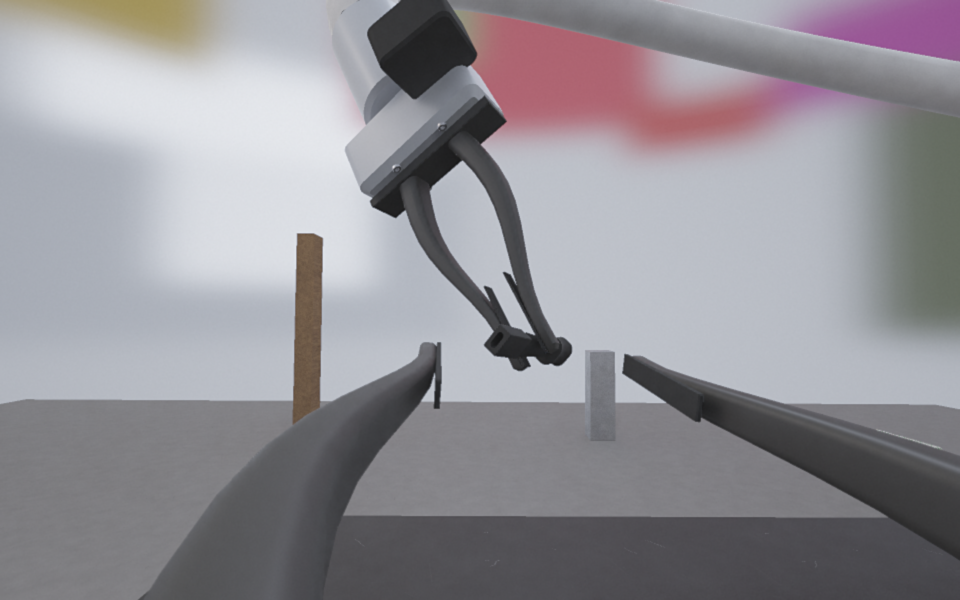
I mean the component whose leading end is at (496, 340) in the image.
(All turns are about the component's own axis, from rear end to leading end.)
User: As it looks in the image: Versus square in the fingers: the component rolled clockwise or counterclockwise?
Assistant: counterclockwise
